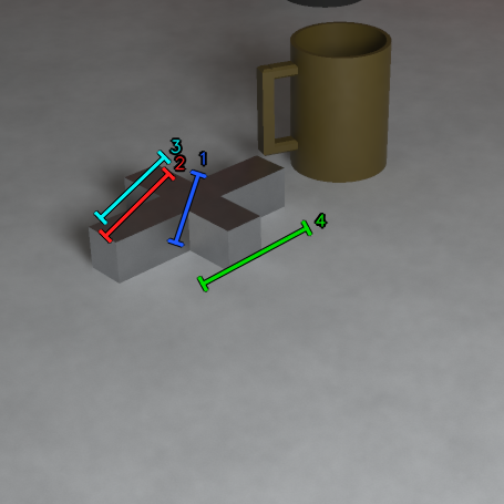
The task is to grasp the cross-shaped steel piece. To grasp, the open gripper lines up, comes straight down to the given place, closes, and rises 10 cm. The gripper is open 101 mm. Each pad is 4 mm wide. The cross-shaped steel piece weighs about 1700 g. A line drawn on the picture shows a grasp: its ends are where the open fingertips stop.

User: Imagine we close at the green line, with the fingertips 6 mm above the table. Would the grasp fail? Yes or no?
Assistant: Yes
